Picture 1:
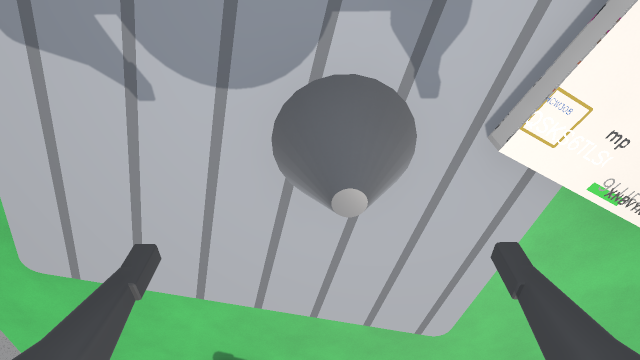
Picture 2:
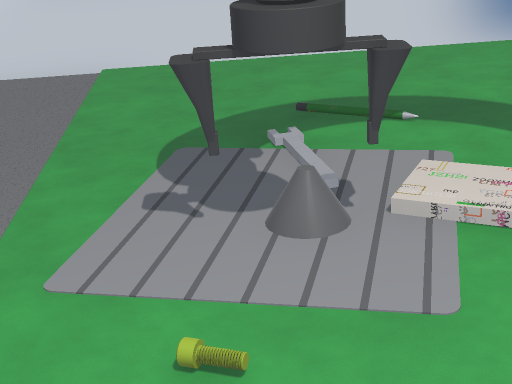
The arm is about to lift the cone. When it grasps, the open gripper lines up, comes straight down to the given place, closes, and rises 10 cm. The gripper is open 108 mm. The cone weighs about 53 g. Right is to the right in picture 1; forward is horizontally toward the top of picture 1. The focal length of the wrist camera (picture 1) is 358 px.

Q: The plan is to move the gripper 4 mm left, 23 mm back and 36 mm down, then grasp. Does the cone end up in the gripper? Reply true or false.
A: false

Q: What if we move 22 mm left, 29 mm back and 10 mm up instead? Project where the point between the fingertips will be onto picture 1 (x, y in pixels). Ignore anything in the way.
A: (261, 330)
